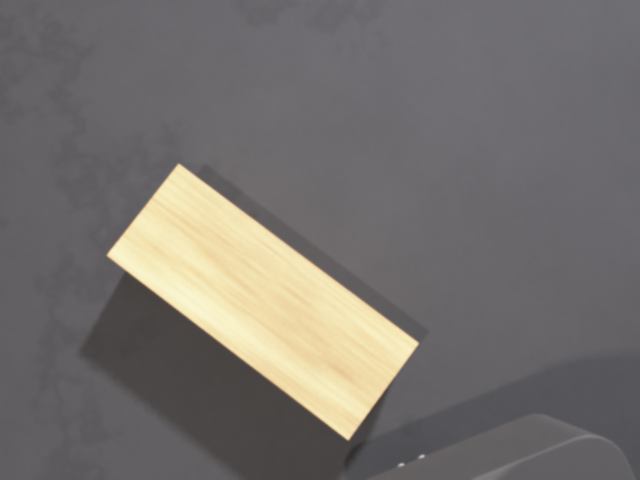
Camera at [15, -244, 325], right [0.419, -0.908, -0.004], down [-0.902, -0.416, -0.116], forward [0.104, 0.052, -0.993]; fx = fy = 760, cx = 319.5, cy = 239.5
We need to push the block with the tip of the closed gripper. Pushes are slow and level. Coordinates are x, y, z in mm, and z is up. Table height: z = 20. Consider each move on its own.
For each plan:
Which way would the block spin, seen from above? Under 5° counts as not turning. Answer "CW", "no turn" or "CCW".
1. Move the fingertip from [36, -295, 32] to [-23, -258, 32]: CW
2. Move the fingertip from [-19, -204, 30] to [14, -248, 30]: CCW
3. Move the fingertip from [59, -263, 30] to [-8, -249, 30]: CW
